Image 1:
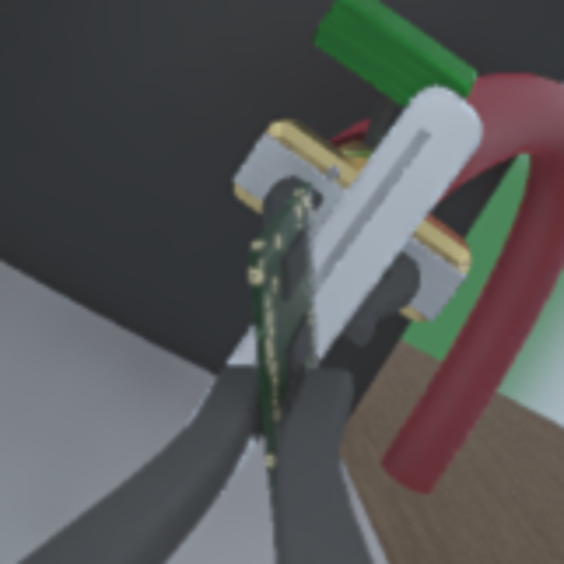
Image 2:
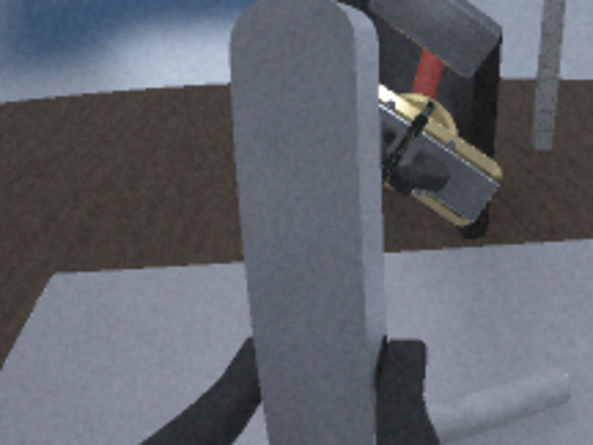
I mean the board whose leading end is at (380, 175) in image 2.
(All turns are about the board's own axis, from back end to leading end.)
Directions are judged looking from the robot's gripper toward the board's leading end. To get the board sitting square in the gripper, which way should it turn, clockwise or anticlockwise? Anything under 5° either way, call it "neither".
neither

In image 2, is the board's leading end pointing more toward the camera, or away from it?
toward

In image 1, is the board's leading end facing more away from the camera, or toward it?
away
